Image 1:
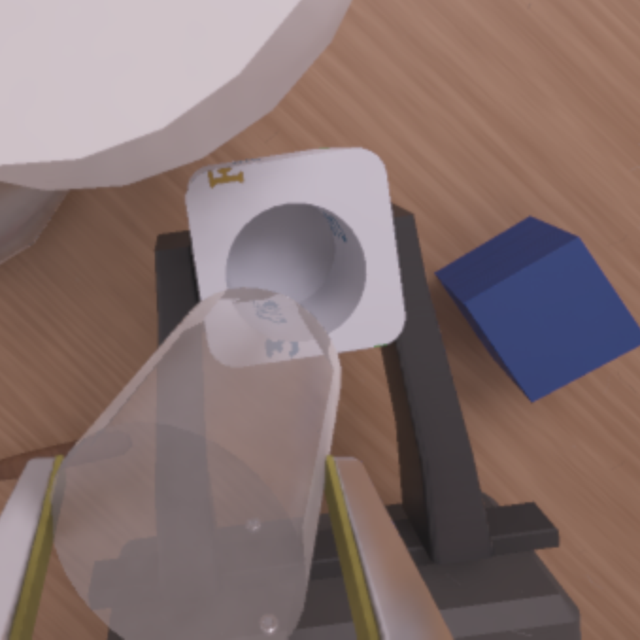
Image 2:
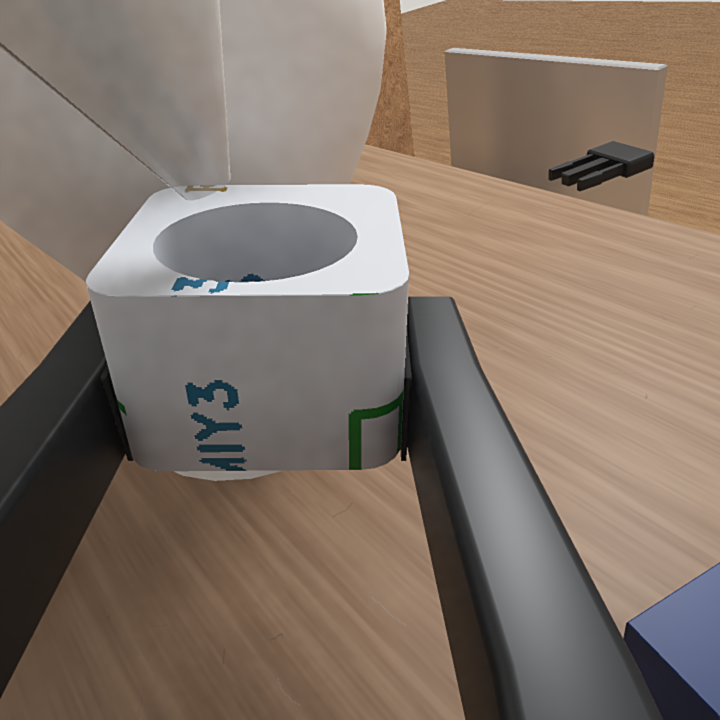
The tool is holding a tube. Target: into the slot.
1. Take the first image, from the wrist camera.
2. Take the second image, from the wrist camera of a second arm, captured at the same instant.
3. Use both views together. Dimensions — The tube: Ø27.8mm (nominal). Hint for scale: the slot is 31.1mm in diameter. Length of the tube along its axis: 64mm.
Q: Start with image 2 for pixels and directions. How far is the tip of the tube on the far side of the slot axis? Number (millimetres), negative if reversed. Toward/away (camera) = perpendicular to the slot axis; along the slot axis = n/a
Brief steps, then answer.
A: Image 2: leading end at (207, 187), slot at (257, 237)
Image 1: leading end at (281, 310), slot at (296, 272)
Let g be the gap along the axis, d the offset away from image 2's camera, and s the offset to the right in image 2
s ≈ -6.2 mm
In image 2 it looks 7.2 mm out along the axis: 0.93 g + 0.38 d + 0.01 s = 7.2
In image 1 it looks 4.1 mm out along the axis: 0.27 g - 0.91 d + 0.32 s = 4.1
Solving: g = 9.4 mm, d = -3.9 mm
So: -3.9
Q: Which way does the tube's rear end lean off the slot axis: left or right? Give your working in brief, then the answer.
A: Leading end at (207, 187)
20 mm back along its center line: (129, 38)
If it were straight, that would be at (185, 26)
The difference has a component of 57.6 px left
At about 8.52 px/mm, that's 57.6 / 8.52 = 6.8 mm
Its rear end leans asin(6.8 / 20) = 20° that way, so its leading end points right
So: left
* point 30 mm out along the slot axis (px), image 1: (327, 311)
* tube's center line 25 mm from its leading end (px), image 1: (254, 368)
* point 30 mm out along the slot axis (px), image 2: (235, 16)
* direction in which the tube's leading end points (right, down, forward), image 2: [0.33, 0.75, 0.58]
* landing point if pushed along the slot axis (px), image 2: (216, 250)
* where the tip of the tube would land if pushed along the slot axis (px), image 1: (275, 298)
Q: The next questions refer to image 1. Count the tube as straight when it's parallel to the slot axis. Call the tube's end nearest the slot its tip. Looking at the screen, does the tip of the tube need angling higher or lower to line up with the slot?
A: Lower
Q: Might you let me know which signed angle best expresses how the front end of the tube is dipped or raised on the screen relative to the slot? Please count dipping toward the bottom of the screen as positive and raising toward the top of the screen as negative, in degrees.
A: -7°
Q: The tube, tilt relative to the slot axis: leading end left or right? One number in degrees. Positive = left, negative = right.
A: -19
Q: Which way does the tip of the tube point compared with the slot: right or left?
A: Right
